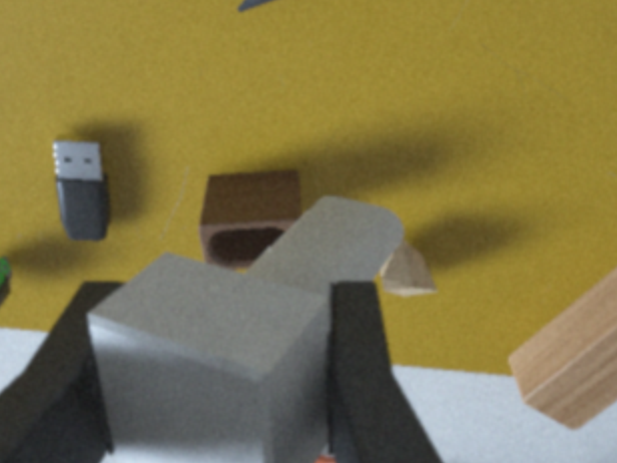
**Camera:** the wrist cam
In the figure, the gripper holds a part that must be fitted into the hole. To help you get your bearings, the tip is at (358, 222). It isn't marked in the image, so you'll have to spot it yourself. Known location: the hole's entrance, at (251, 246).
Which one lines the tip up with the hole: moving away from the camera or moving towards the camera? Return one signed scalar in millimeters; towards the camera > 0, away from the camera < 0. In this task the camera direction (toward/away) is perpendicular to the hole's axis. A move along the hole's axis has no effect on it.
-27.9
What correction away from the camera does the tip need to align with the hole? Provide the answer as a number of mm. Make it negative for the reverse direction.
27.9
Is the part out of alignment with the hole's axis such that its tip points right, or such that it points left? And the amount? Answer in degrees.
28° right
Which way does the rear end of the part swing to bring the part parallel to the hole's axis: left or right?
Right
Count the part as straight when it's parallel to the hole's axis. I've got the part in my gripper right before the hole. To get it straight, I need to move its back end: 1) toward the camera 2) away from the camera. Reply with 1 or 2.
2
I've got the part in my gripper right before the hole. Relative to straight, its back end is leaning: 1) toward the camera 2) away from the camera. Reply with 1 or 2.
1
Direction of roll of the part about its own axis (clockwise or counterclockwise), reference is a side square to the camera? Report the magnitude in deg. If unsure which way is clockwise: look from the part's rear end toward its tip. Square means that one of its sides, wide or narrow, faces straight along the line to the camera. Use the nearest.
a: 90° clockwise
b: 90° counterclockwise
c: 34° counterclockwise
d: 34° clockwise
c
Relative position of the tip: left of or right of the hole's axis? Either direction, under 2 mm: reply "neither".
Right
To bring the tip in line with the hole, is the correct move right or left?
Left
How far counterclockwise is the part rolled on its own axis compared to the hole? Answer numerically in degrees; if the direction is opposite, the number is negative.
-2
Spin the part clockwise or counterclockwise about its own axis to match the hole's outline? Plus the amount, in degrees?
2° counterclockwise
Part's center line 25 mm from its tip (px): (306, 281)
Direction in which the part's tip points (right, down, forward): [0.40, -0.42, 0.81]
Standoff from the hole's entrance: 28.2 mm
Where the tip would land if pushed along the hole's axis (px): (349, 157)
